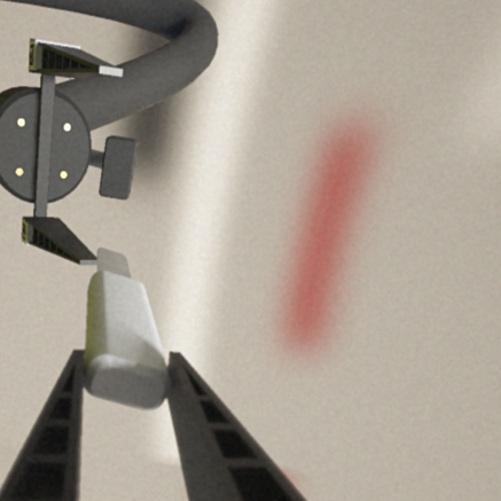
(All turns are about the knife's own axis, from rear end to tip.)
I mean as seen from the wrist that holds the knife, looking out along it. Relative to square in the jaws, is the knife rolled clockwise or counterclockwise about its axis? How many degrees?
16° clockwise

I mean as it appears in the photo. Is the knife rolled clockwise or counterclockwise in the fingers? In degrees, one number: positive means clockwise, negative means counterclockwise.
16

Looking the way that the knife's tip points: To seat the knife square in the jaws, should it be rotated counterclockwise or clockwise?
counterclockwise

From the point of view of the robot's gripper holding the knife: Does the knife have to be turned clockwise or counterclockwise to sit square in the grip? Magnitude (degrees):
16° counterclockwise
